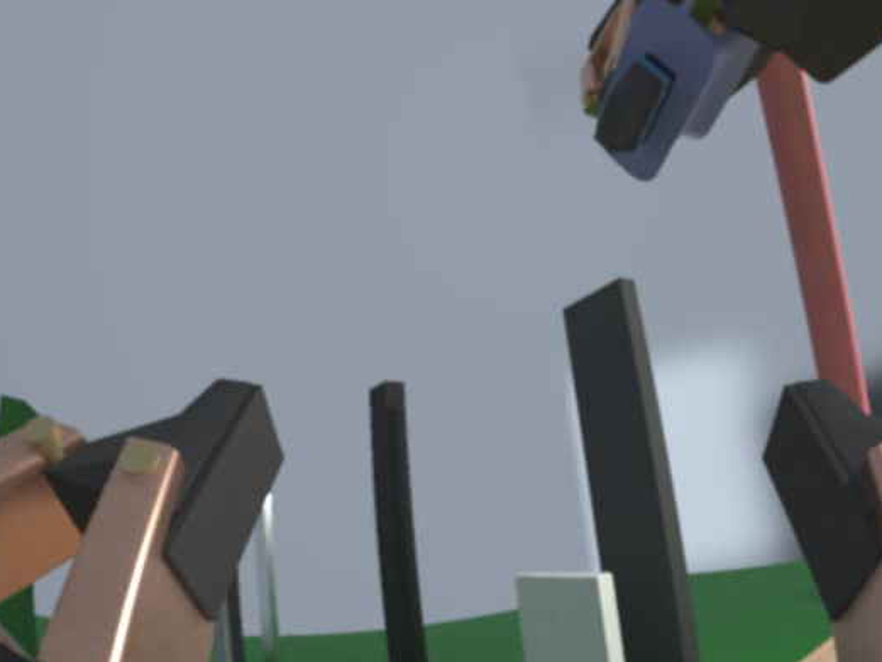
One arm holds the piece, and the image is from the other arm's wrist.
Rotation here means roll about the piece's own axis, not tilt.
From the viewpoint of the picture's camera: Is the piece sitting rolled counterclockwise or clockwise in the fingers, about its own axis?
counterclockwise
